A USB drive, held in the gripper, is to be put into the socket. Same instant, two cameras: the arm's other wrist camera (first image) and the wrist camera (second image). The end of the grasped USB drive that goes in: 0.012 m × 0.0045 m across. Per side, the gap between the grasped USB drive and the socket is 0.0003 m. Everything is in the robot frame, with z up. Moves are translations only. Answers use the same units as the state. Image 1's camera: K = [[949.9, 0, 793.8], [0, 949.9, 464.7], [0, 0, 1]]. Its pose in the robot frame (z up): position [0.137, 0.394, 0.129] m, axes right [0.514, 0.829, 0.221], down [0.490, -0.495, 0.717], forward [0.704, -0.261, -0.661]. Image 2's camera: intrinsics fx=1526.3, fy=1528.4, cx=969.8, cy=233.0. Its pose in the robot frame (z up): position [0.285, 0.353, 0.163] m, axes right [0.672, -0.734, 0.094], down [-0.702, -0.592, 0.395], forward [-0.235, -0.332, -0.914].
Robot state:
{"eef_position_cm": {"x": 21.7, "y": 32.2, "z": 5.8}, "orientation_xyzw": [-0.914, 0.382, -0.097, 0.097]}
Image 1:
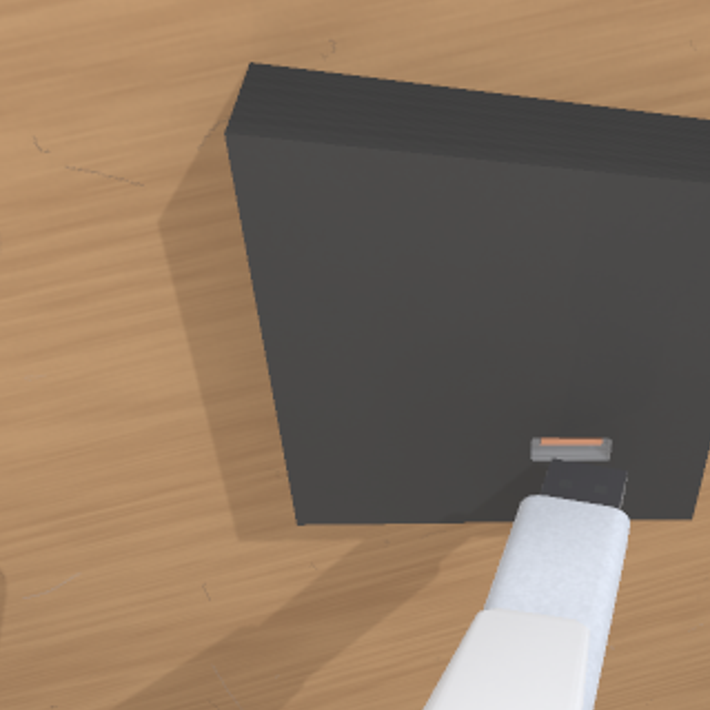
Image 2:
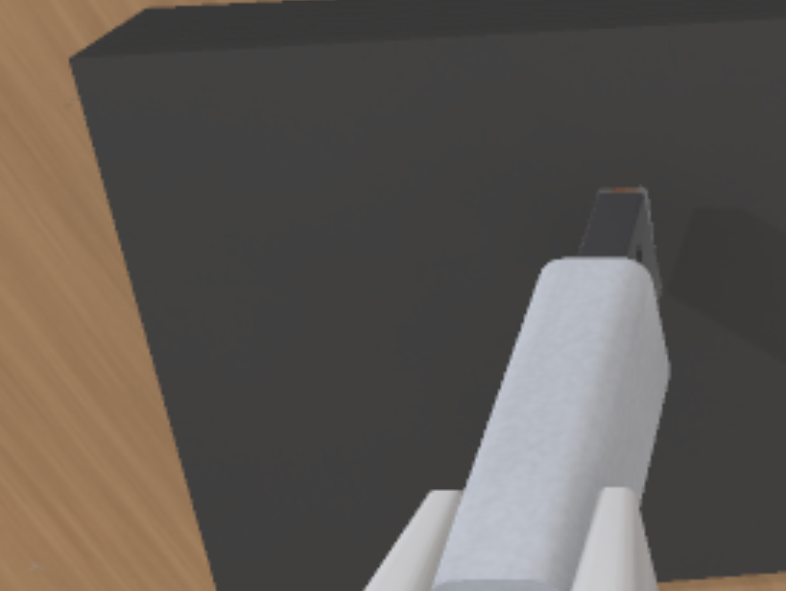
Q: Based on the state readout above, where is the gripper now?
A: {"x": 21.7, "y": 32.2, "z": 5.8}
